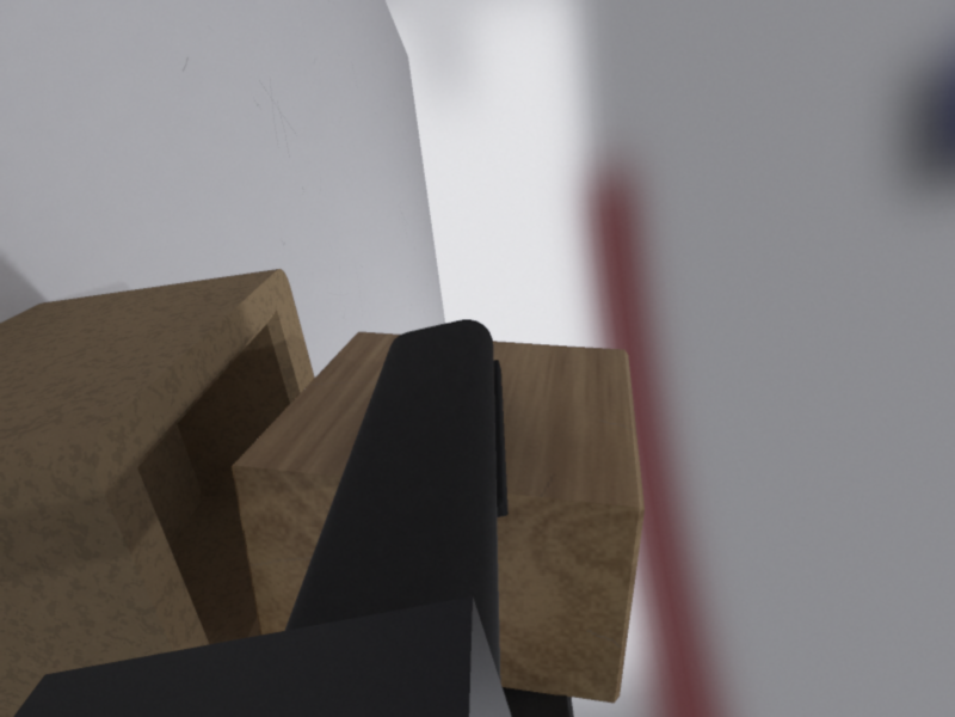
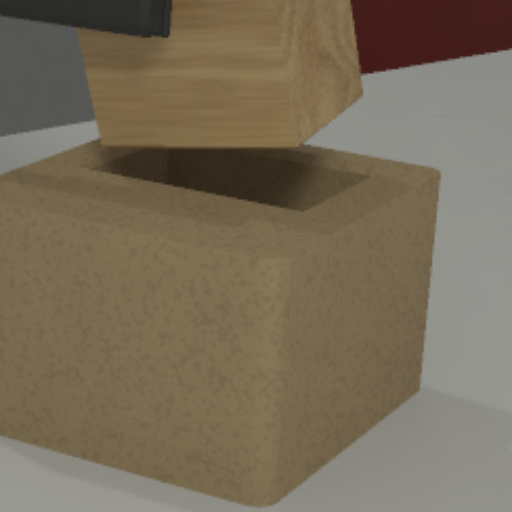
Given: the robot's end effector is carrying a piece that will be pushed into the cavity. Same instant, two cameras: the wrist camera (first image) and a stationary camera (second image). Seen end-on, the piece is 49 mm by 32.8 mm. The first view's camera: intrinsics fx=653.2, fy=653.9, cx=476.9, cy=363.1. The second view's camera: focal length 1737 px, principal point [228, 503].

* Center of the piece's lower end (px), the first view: [314, 469]
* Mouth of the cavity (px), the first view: [260, 477]
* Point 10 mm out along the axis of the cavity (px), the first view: [316, 471]
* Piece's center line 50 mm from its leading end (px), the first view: [606, 499]
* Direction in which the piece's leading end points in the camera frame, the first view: [-0.99, -0.07, 0.15]
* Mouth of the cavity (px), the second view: [229, 166]
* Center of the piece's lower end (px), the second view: [233, 123]
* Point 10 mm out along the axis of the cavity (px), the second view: [231, 122]
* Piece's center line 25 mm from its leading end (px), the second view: [213, 11]
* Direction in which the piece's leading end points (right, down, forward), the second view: [0.17, 0.86, 0.48]
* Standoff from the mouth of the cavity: 9.7 mm
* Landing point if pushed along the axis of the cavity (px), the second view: [231, 166]
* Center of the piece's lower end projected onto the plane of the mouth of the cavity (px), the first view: [260, 475]

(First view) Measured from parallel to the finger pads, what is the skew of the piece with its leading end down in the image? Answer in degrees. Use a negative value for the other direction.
-14

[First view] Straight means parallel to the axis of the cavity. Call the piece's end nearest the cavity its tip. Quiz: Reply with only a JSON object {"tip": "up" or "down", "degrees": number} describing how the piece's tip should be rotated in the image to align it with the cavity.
{"tip": "down", "degrees": 12}

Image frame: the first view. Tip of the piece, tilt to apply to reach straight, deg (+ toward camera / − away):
4°

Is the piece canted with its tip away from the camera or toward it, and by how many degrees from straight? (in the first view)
Tip away from the camera, 4°

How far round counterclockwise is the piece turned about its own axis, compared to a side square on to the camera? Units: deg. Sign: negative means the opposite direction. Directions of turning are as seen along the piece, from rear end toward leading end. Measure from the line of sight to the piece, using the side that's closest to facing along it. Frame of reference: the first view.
35

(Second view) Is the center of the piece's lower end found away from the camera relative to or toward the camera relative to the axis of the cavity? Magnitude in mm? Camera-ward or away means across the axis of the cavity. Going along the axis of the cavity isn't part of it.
Away, 0.1 mm

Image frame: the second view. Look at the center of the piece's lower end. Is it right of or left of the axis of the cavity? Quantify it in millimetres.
Right, 0.4 mm
